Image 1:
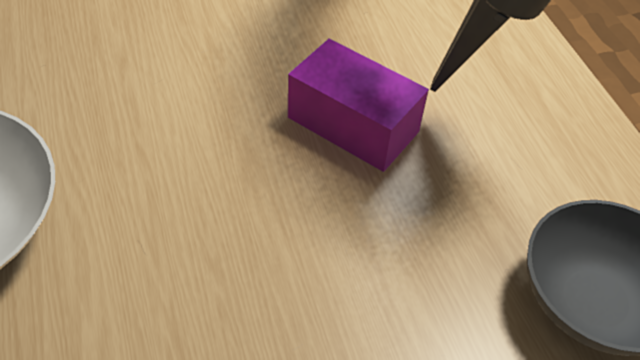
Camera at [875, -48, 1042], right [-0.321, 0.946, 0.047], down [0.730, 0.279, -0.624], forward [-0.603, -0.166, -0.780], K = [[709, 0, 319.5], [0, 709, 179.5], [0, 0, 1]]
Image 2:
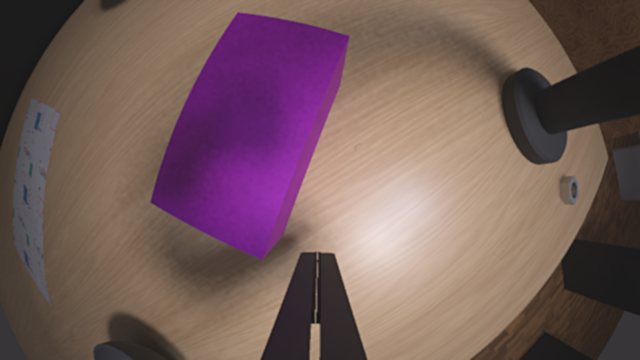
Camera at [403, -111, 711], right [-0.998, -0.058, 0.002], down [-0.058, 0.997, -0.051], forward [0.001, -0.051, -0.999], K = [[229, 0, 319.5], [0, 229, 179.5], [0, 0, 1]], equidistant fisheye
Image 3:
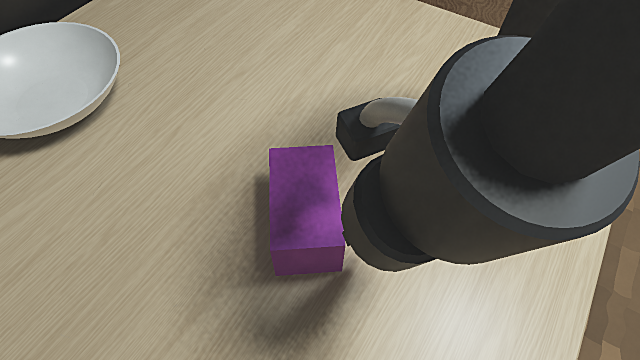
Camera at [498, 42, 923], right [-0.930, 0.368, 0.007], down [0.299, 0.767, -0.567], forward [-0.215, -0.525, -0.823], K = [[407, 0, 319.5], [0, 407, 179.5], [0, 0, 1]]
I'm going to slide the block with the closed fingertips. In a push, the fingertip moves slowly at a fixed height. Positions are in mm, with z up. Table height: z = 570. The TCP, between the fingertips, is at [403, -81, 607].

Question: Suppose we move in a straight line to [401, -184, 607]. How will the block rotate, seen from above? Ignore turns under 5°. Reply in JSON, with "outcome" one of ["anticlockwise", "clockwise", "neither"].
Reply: {"outcome": "anticlockwise"}
